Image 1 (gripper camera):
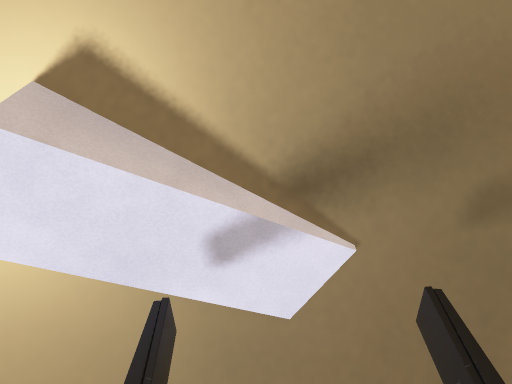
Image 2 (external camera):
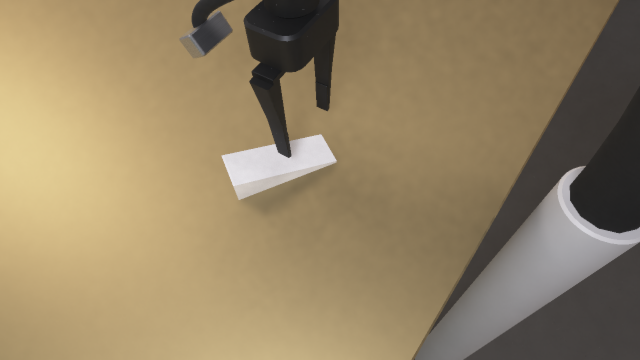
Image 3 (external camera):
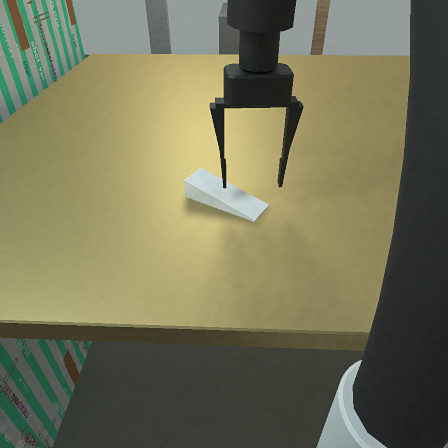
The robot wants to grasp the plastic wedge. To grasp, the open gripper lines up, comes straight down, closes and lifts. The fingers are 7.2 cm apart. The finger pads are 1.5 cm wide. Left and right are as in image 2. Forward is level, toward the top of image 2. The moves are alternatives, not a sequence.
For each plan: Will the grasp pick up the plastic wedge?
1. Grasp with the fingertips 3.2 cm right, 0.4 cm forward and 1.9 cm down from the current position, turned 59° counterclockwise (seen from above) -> No
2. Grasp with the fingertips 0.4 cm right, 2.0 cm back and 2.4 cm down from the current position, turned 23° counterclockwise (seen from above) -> No
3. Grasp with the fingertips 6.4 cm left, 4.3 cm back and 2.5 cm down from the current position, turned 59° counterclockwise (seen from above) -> Yes
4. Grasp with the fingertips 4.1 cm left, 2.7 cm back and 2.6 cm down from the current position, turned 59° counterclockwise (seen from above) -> Yes
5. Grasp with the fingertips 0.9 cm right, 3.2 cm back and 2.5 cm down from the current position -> No
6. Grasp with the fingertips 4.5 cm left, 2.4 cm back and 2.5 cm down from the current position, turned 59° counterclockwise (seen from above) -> Yes
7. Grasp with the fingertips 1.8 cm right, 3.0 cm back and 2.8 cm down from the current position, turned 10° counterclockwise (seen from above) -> No
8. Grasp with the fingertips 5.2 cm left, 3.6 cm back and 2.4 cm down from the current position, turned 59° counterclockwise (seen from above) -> Yes
